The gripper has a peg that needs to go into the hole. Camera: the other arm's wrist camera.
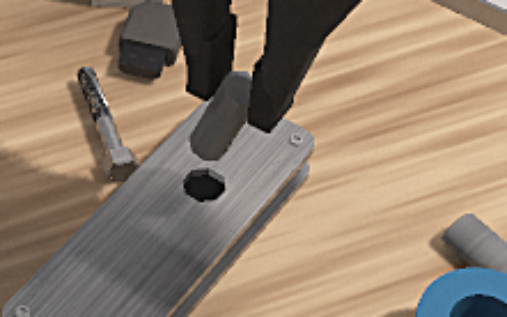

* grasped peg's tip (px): (207, 145)
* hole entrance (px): (204, 184)
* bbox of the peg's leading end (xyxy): [189, 129, 225, 161]
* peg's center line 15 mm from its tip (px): (226, 113)
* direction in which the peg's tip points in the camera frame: [-0.31, 0.43, 0.85]
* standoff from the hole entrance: 18.0 mm
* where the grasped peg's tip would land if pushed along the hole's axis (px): (204, 186)

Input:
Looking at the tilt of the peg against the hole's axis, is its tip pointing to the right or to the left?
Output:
left

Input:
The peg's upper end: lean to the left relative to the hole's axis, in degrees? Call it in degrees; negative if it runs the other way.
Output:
-17

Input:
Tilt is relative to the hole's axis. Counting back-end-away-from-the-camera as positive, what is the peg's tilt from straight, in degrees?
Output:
-4 degrees

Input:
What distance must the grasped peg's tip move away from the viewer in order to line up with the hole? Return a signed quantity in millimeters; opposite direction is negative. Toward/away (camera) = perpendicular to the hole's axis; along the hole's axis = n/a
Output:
0.5

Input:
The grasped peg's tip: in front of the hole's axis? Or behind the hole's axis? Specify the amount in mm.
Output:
0.5 mm in front
